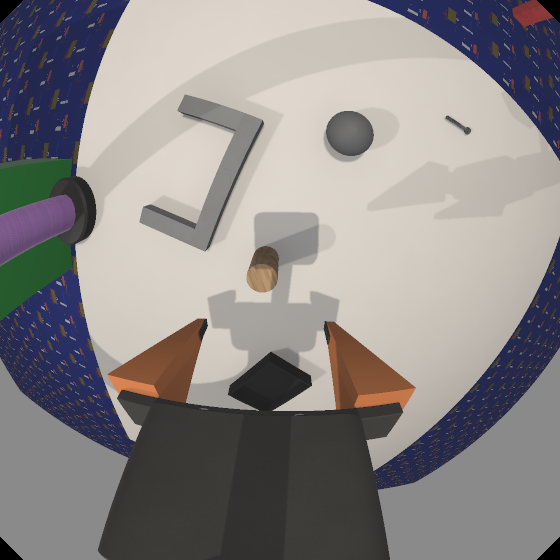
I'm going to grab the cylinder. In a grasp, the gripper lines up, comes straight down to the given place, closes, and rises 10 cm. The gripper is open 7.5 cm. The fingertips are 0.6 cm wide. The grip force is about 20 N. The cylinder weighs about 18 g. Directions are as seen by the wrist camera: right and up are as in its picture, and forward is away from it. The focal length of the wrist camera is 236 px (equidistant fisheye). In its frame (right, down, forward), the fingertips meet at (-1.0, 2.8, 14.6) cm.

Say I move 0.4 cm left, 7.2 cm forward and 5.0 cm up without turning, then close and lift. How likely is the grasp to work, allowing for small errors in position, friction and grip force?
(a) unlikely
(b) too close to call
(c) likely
b

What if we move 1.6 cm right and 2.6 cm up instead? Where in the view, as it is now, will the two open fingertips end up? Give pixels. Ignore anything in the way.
(230, 281) and (348, 283)

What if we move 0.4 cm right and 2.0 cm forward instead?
(220, 317) and (324, 319)

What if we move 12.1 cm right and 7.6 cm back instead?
(466, 348) and (543, 330)

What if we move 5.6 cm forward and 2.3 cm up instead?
(226, 285) and (312, 286)

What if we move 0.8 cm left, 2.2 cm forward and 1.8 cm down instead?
(207, 339) and (307, 343)

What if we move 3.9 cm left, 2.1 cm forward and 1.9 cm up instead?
(168, 291) and (264, 293)

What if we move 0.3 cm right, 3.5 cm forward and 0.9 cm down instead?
(224, 325) and (319, 327)

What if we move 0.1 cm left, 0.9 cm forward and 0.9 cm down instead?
(210, 332) and (320, 335)
